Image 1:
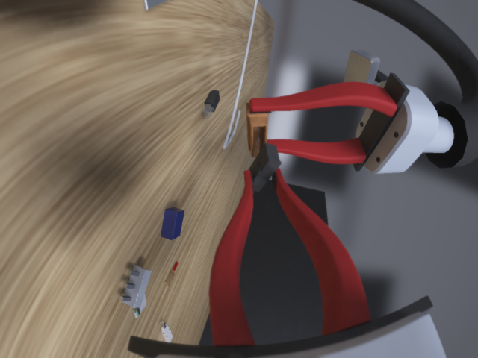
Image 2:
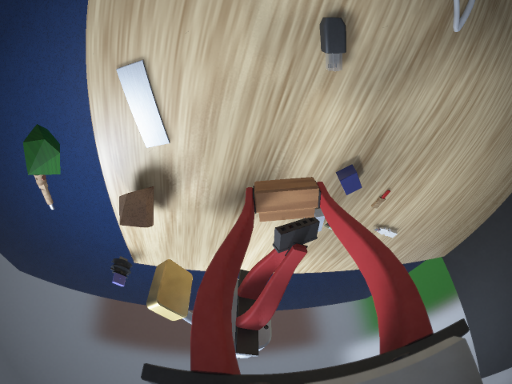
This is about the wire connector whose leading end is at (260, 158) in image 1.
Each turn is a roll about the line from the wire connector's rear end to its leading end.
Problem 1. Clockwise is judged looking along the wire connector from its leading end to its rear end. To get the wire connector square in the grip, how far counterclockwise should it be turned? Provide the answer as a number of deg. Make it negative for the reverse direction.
-24
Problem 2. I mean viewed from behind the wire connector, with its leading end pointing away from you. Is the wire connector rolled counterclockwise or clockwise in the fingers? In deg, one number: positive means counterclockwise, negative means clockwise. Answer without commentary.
-24
